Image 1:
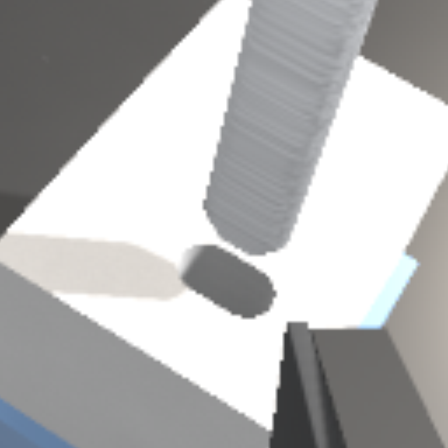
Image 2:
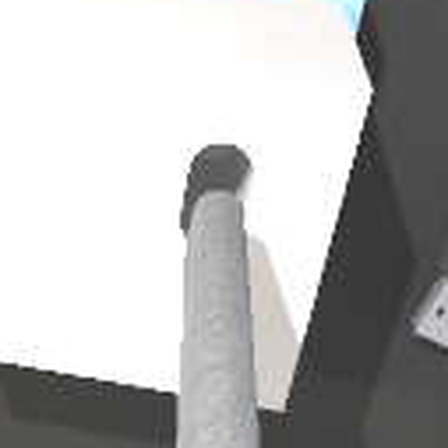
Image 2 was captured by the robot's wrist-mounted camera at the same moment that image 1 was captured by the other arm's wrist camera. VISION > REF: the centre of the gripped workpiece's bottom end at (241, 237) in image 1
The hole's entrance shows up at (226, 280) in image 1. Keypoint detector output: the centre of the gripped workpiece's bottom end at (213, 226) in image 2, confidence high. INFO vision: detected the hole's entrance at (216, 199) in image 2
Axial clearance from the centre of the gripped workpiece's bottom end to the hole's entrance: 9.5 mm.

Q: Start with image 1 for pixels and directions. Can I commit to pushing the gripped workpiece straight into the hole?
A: Yes. It's lined up and straight, so guide it straight in.
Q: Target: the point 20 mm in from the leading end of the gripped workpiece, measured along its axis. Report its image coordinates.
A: (272, 135)
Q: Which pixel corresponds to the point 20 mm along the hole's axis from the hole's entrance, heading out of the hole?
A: (254, 189)
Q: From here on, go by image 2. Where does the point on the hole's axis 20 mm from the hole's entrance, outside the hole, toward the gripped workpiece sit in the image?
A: (217, 264)
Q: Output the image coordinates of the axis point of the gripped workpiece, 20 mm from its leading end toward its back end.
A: (214, 299)
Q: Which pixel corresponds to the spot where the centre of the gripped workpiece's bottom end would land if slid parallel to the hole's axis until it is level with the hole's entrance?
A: (213, 197)
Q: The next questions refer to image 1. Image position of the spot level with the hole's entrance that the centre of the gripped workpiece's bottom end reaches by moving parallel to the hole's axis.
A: (229, 278)
